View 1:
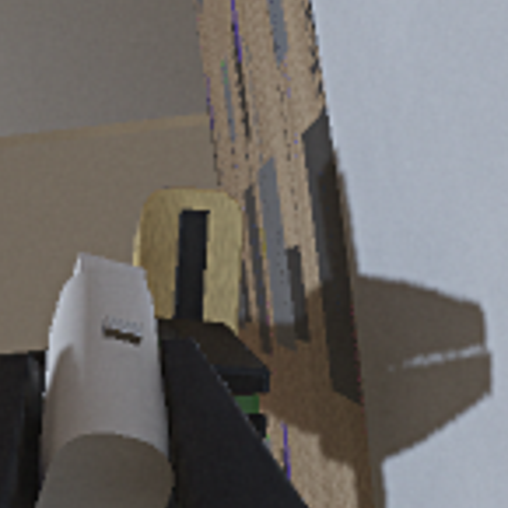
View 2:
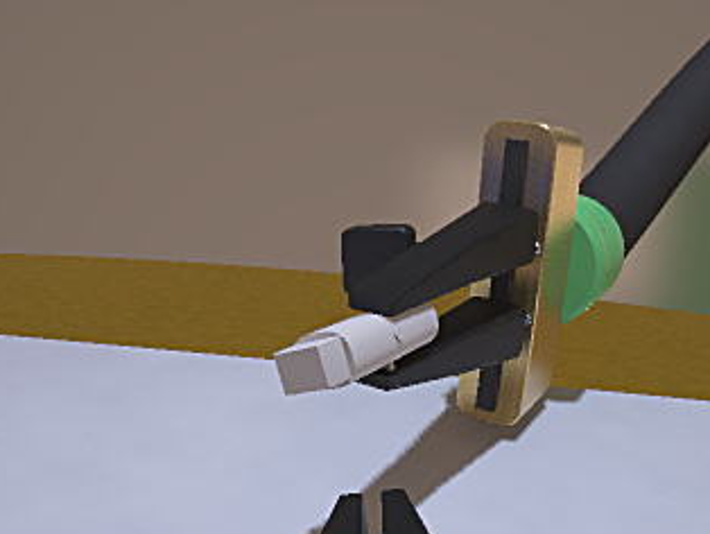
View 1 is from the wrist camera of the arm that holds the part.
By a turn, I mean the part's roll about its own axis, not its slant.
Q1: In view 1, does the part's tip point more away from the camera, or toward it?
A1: away
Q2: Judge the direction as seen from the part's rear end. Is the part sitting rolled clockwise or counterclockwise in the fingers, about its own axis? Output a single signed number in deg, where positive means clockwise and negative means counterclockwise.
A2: +22.5
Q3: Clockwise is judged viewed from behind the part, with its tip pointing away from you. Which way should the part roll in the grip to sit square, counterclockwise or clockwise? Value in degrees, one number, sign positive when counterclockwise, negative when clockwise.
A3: +22.5
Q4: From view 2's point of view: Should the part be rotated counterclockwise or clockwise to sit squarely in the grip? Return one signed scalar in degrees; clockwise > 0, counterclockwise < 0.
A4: +22.5
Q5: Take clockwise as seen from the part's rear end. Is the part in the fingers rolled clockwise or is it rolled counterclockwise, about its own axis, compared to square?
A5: clockwise
